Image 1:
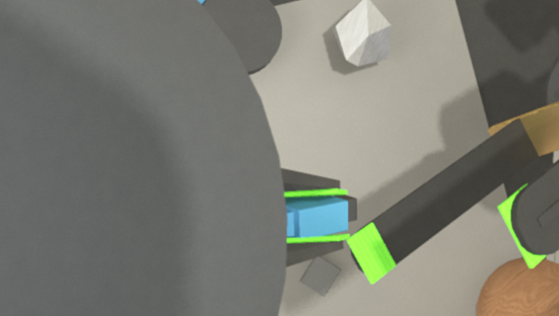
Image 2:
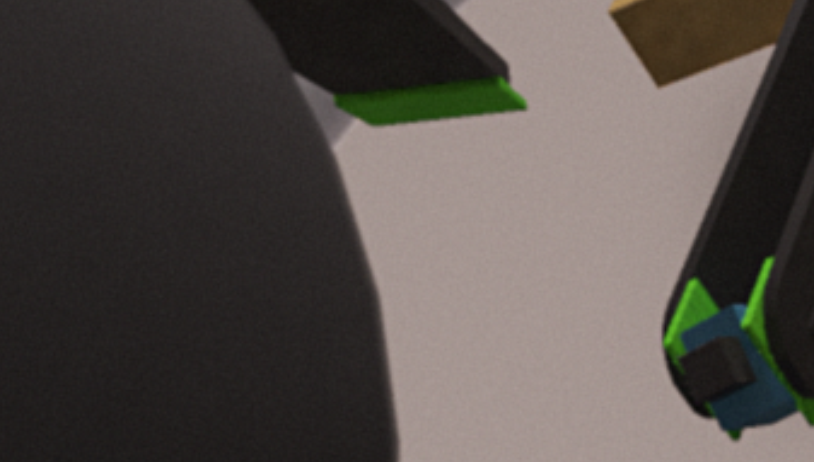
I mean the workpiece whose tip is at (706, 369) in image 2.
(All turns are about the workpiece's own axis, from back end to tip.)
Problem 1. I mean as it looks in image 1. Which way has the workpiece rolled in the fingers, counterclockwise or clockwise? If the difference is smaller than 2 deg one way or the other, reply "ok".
Clockwise
